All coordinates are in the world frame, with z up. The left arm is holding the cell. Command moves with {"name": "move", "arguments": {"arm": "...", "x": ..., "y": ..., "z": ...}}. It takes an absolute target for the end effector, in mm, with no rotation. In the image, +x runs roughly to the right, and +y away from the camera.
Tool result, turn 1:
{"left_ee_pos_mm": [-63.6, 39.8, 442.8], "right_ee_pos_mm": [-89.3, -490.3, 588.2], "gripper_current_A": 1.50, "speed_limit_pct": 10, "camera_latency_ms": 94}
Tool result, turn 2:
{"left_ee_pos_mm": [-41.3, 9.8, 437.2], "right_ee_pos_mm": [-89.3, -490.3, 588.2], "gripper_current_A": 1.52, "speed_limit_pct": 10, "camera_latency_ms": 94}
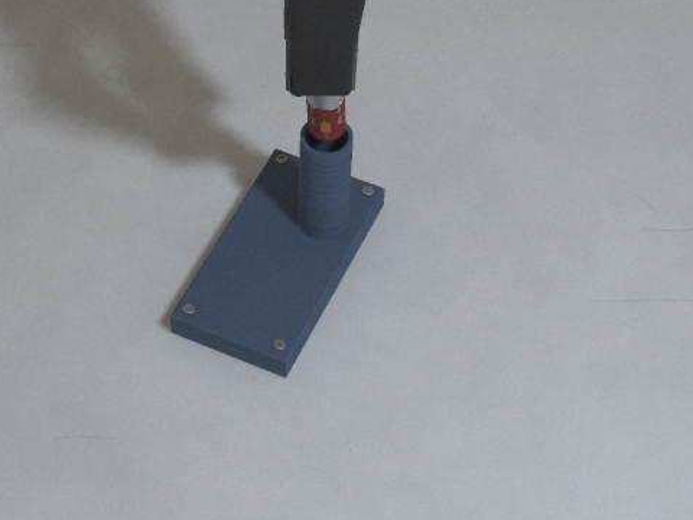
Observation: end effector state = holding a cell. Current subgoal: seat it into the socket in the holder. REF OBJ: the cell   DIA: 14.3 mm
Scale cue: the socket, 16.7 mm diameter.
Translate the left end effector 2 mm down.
{"name": "move", "arguments": {"arm": "left", "x": -41.3, "y": 9.8, "z": 435.2}}
